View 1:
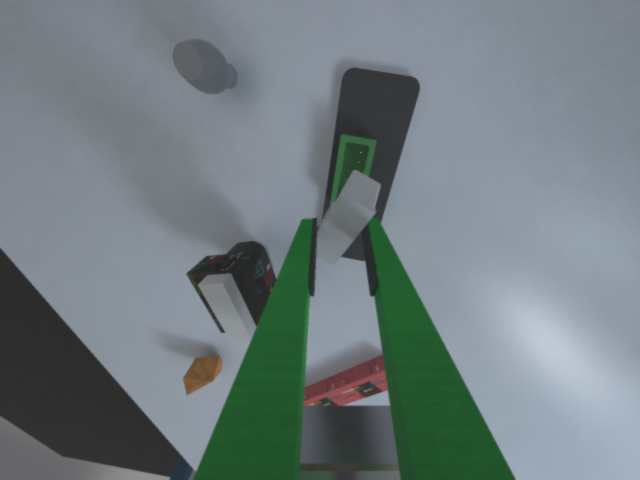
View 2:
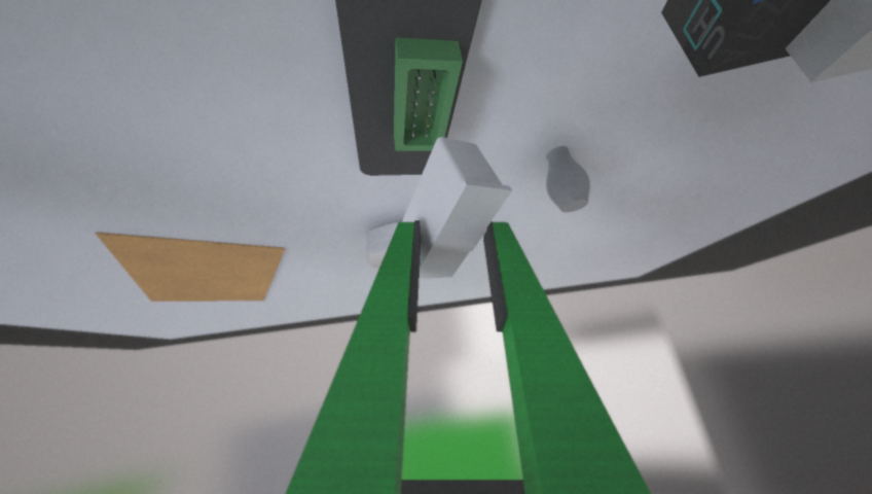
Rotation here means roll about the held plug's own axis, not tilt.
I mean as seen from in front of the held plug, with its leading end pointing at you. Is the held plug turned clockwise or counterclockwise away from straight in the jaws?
counterclockwise
